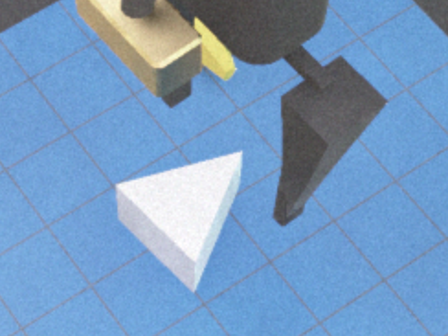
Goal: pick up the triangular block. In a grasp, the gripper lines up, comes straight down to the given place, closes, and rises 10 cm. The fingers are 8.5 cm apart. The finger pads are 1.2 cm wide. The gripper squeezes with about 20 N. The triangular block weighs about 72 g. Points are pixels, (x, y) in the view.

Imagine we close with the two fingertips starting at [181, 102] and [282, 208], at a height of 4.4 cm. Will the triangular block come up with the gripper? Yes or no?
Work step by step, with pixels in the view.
Way in: clear.
Between the pads: nothing. They close 0.4 cm short of it.
Answer: No
